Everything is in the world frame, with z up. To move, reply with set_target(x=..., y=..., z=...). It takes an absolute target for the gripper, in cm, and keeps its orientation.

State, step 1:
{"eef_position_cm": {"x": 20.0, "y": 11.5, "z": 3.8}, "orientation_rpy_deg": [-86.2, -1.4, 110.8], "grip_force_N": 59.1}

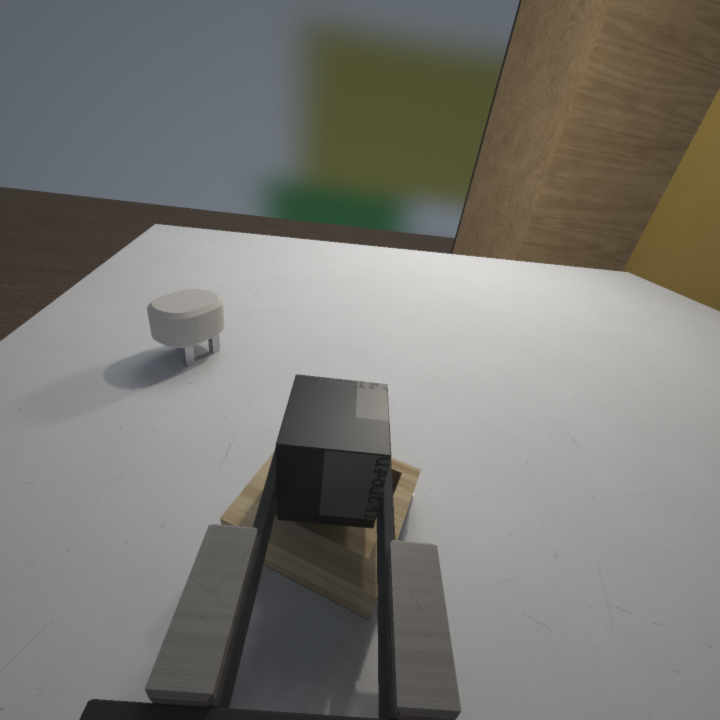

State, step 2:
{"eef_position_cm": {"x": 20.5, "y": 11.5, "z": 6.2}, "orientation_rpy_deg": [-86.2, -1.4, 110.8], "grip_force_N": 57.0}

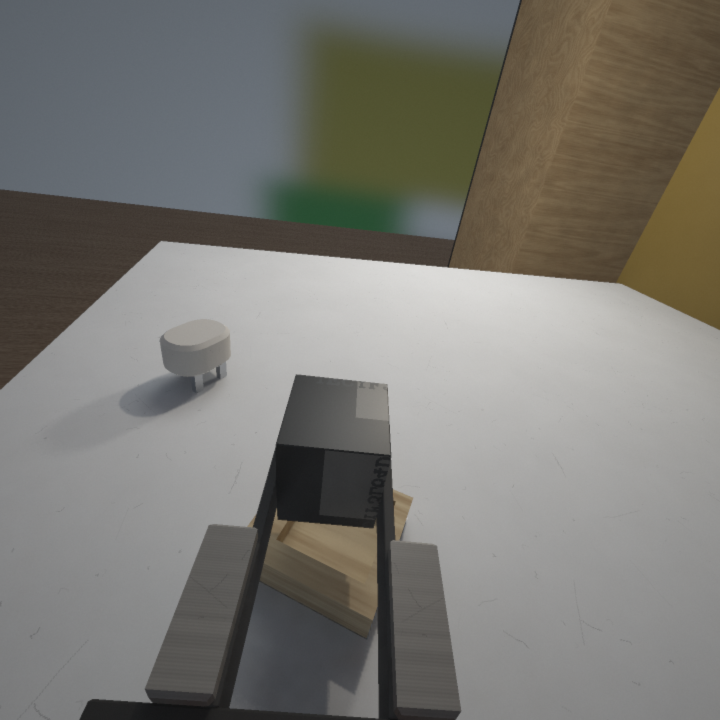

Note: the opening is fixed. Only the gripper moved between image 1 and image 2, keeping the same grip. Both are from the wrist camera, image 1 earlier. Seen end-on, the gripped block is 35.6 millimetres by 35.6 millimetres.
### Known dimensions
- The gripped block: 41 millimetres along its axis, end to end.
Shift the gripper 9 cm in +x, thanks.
set_target(x=29.5, y=11.5, z=6.2)

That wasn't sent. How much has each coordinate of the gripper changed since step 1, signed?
{"x": 0.5, "y": 0.0, "z": 2.4}
